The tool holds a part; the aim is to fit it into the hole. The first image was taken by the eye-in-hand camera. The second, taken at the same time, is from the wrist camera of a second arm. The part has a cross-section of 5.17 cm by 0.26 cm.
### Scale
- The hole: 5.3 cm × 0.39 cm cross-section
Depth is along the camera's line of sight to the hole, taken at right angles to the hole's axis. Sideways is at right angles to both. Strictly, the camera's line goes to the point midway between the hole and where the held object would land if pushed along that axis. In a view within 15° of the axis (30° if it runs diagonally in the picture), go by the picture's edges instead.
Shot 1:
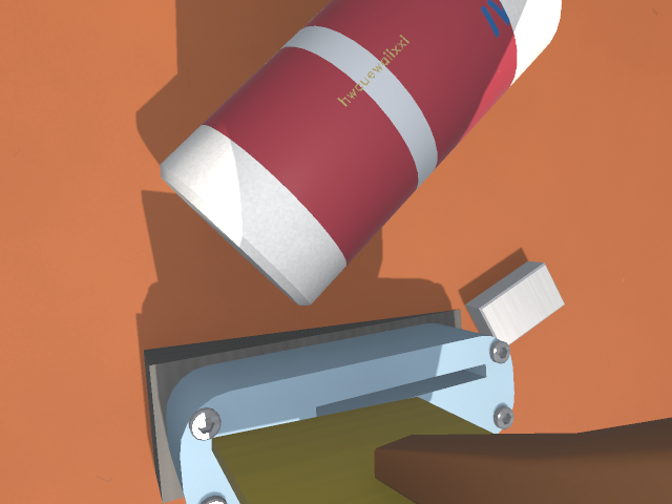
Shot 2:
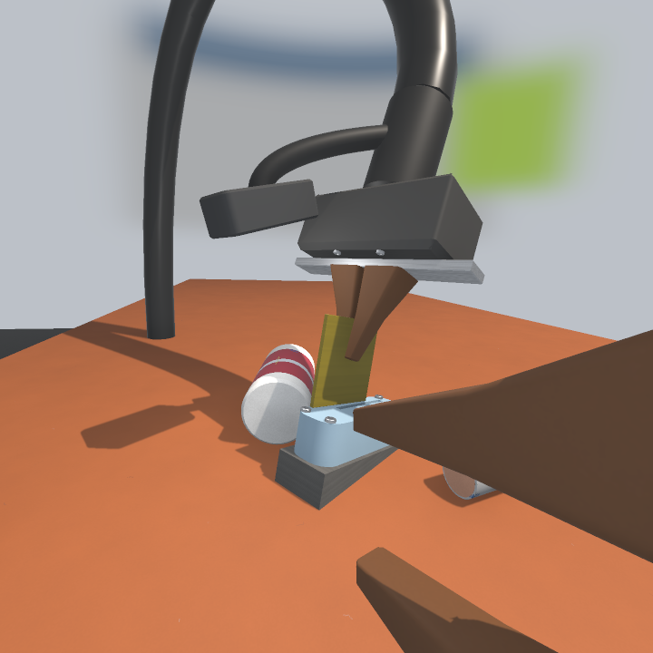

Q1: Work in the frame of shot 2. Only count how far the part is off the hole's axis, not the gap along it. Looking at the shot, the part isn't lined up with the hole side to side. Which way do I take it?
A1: Right

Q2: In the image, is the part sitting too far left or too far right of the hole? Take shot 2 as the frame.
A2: Left

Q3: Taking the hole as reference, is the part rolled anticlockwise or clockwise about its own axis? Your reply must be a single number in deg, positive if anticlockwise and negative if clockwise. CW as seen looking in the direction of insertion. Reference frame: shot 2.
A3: -3

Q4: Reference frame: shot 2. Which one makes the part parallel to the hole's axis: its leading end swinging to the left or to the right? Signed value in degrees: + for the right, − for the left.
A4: 0

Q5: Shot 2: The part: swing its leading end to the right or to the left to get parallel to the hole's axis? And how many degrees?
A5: 0 degrees

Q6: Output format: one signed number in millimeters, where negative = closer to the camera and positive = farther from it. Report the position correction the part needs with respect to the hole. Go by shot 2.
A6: 21.7

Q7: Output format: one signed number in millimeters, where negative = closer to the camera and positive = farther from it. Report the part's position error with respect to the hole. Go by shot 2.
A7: -21.7
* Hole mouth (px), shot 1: (409, 390)
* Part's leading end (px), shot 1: (324, 420)
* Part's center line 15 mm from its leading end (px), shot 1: (356, 445)
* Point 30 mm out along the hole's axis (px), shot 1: (494, 431)
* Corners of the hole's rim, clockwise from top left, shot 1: (315, 407), (485, 363), (486, 377), (317, 423)
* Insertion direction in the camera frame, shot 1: [-0.44, -0.01, 0.90]
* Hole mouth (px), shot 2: (361, 404)
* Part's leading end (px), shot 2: (340, 403)
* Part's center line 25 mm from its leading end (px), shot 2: (346, 365)
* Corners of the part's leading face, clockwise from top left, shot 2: (309, 406), (362, 399), (365, 401), (312, 408)
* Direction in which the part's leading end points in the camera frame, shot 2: [-0.16, 0.99, 0.04]
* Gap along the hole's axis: 3.2 mm
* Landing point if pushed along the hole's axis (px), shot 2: (339, 408)
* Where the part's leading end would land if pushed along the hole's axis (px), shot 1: (319, 416)

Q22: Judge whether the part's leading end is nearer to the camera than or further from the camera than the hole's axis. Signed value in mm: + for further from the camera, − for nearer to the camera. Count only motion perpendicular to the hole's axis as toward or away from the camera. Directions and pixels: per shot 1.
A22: -19.9

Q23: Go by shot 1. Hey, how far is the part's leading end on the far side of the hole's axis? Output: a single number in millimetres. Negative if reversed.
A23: -19.9
